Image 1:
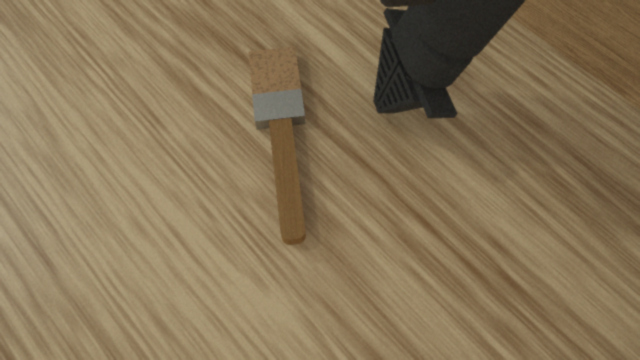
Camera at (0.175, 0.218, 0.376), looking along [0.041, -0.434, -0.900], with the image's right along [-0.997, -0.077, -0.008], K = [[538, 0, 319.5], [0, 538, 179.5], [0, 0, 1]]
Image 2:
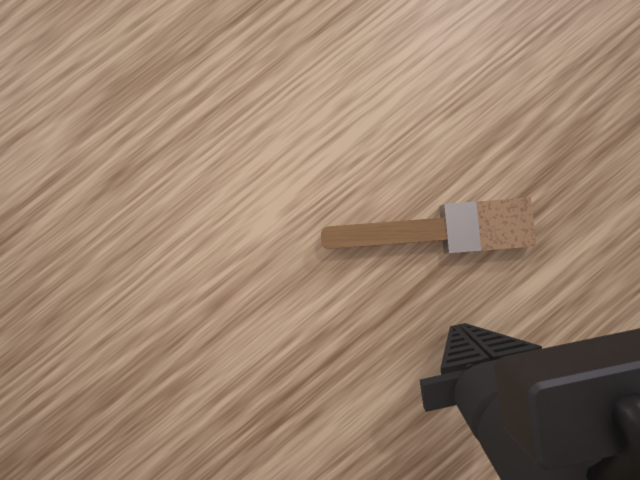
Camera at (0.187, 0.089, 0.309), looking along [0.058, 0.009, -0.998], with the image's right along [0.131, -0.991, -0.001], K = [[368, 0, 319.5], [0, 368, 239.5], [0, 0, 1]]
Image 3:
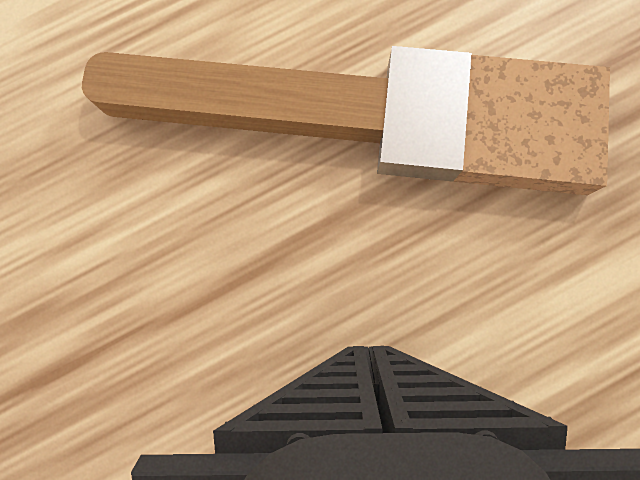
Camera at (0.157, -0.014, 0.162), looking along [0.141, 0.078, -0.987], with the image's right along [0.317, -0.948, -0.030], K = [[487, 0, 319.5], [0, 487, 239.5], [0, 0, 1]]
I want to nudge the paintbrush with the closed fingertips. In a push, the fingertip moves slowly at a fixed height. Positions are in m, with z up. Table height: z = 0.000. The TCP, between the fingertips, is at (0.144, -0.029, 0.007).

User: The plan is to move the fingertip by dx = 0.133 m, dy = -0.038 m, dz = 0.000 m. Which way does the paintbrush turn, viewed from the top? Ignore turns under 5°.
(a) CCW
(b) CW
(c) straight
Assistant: a

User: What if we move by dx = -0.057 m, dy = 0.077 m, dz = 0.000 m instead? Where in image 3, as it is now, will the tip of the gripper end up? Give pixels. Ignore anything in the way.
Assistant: (69, 472)

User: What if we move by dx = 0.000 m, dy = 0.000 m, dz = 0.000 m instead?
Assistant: (368, 370)
